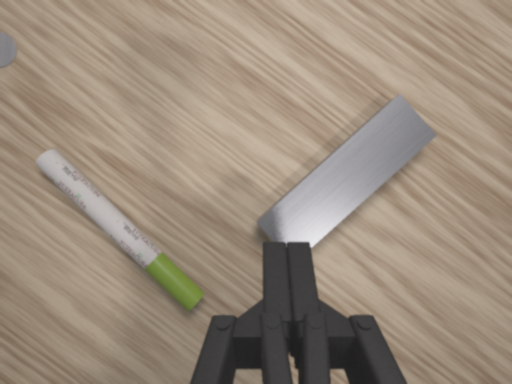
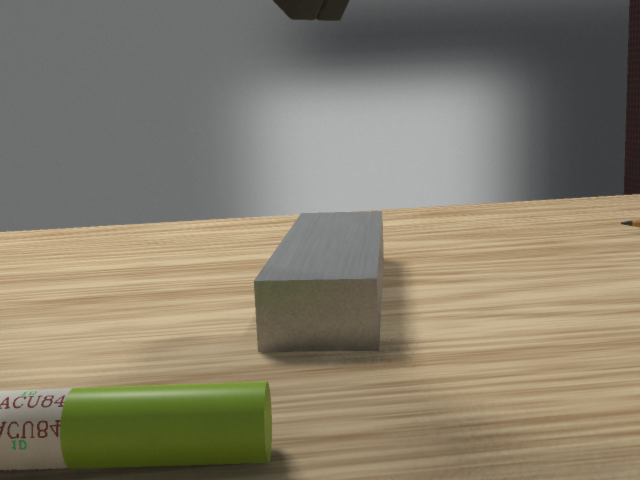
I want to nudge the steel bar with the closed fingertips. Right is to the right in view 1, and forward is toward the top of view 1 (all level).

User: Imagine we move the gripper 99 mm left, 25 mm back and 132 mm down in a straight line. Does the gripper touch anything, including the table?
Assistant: Yes
